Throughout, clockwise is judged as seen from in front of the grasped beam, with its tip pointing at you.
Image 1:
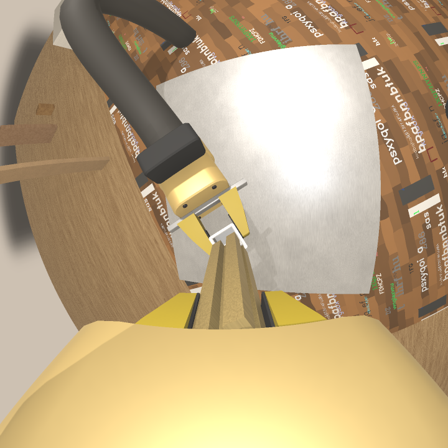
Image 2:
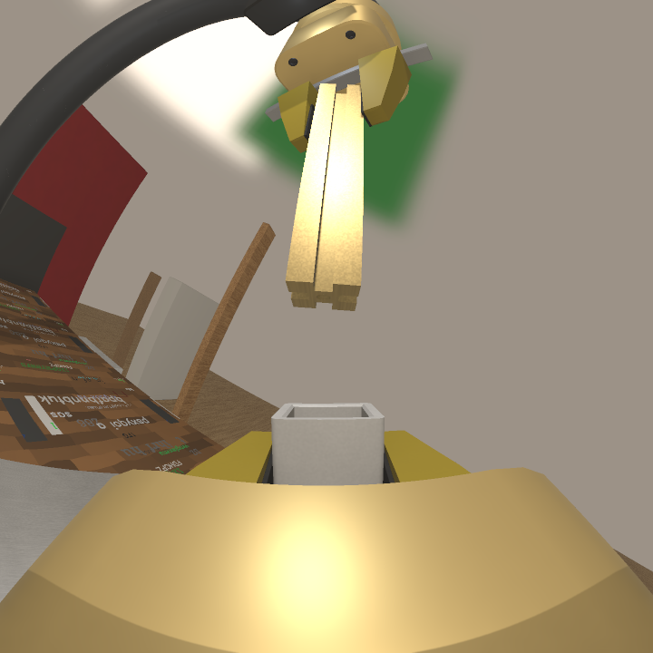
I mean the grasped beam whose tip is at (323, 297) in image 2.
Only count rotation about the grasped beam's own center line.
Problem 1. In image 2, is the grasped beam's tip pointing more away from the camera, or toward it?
toward
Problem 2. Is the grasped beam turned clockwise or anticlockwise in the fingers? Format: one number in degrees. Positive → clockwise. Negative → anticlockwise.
30
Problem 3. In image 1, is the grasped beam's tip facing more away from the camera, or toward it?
away
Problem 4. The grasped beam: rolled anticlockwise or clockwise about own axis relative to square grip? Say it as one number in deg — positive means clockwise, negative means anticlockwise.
30
